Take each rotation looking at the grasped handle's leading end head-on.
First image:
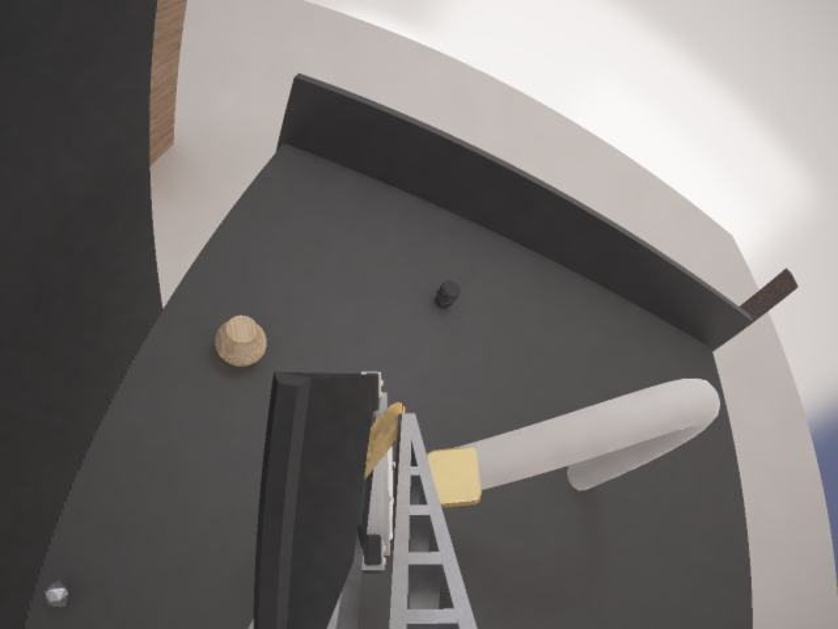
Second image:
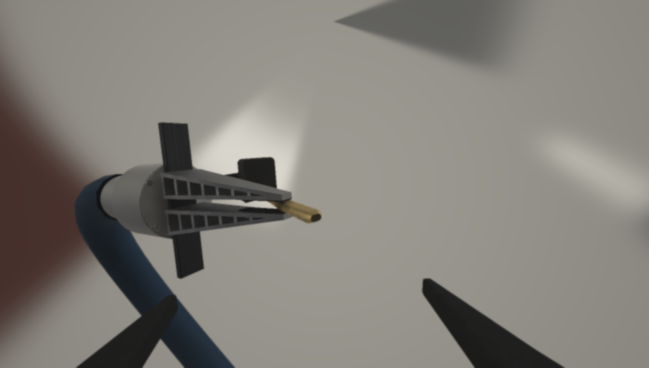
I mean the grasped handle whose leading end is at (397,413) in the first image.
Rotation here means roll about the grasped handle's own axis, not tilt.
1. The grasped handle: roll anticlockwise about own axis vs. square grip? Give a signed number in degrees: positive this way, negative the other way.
7.9
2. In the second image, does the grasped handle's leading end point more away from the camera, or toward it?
Toward
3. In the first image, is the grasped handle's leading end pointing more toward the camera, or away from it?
Away
